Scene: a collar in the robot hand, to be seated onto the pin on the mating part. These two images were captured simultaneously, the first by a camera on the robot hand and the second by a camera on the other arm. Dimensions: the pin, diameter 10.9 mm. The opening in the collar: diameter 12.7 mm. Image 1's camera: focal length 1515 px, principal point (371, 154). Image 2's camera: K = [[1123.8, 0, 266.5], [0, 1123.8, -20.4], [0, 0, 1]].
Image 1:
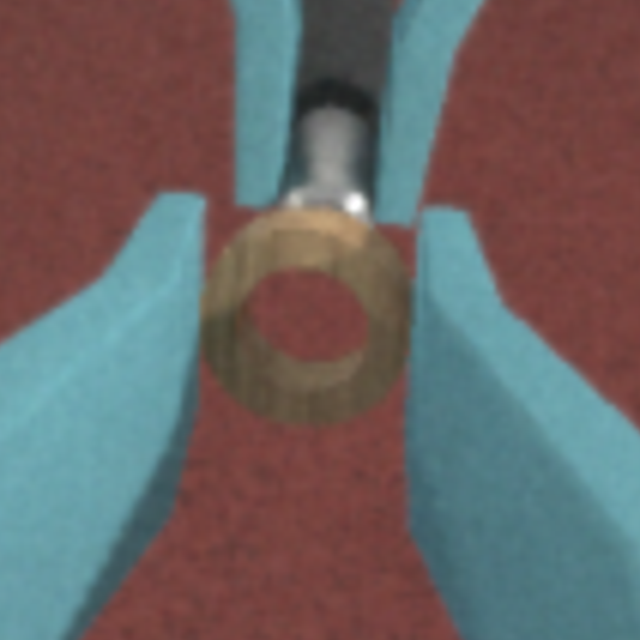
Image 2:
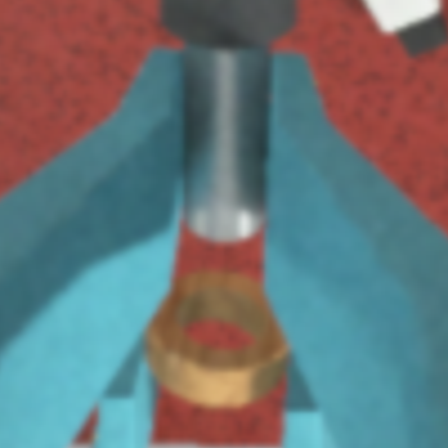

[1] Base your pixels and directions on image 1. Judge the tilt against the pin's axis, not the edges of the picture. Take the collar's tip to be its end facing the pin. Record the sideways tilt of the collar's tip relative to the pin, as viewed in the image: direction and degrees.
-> Right, 7°

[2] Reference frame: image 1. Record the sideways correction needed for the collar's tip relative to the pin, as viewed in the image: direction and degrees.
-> Left, 7°
